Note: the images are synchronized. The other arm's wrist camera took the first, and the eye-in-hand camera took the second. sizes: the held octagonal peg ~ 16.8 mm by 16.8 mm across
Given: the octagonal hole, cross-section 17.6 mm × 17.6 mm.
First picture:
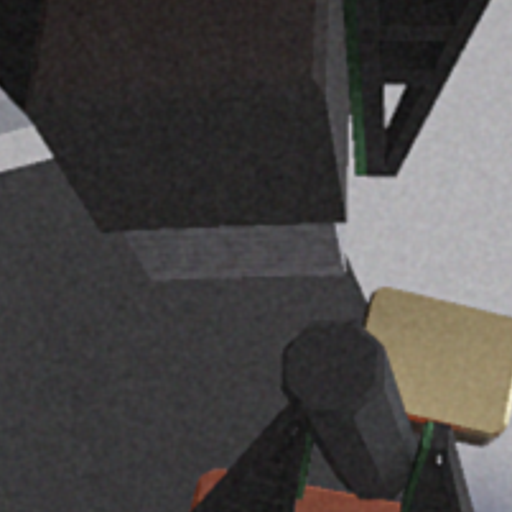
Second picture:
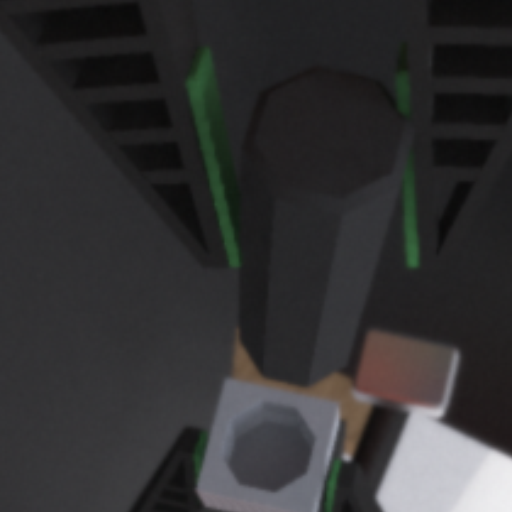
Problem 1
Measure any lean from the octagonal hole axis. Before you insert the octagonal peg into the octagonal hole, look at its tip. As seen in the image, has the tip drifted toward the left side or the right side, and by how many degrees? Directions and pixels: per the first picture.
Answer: The left side, 4 degrees

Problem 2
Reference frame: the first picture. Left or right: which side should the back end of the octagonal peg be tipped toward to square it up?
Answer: Left

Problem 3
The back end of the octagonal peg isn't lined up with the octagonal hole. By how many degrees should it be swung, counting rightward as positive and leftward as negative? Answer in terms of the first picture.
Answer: -4°

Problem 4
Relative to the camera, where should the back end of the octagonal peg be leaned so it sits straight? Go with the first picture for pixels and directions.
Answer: Away from the camera

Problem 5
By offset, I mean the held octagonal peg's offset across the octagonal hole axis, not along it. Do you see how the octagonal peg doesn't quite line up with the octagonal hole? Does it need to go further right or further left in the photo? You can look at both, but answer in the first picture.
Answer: It needs to go further left.

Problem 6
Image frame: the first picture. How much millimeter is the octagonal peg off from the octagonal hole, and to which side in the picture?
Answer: 3.6 mm to the right

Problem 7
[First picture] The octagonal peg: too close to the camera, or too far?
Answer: Too close
